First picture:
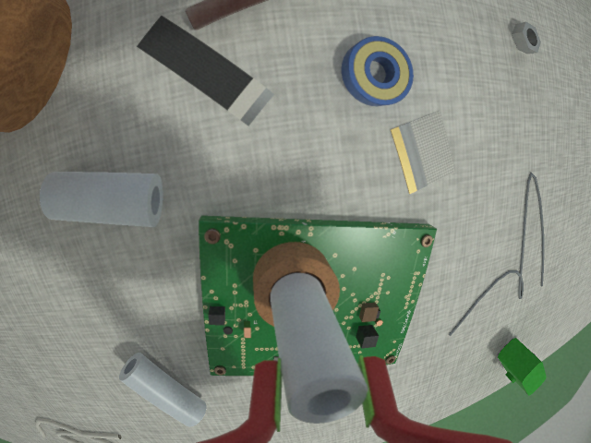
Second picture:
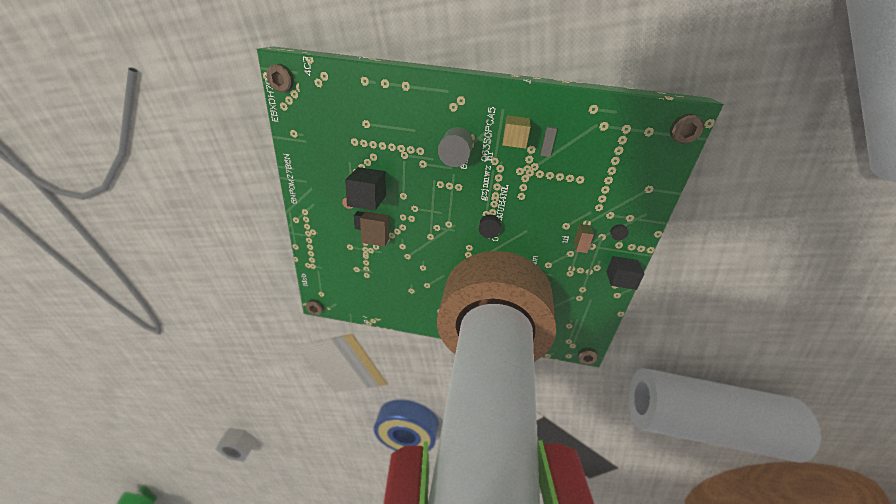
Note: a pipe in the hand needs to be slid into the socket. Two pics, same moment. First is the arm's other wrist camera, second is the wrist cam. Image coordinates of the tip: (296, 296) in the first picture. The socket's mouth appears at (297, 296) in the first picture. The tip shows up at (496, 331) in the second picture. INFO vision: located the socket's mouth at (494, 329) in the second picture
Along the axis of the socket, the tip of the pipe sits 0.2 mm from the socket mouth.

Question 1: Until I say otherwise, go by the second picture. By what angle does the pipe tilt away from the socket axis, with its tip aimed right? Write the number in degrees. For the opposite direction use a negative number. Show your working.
Tip at (496, 331)
30 mm back along its center line: (488, 436)
If it were straight, that would be at (488, 436)
The difference has a component of 0.0 px right
At about 4.96 px/mm, that's 0.0 / 4.96 = 0.0 mm
Its back end leans asin(0.0 / 30) = 0° that way
Answer: 0
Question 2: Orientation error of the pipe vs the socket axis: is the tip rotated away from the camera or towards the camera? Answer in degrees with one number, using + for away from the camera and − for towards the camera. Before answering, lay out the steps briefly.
Tip at (496, 331)
30 mm back along its center line: (488, 436)
If it were straight, that would be at (488, 436)
The difference has a component of 0.2 px away from the camera
At about 2.81 px/mm, that's 0.2 / 2.81 = 0.1 mm
Its back end leans asin(0.1 / 30) = 0° that way
Answer: 0
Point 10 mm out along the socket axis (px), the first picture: (302, 312)
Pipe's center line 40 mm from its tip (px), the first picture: (321, 378)
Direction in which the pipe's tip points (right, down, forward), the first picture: [-0.15, -0.31, 0.94]
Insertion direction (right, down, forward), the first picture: [-0.15, -0.31, 0.94]
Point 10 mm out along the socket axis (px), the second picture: (492, 358)
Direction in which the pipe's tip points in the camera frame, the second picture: [0.16, -0.54, 0.83]
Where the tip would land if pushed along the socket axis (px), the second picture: (496, 330)
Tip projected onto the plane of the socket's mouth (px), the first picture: (296, 295)
